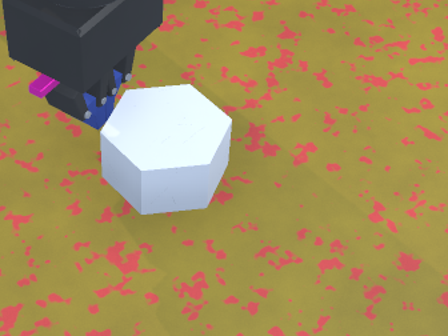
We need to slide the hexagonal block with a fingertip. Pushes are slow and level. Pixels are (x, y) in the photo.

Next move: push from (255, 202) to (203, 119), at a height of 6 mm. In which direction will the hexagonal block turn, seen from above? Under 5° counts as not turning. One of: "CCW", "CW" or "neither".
CCW
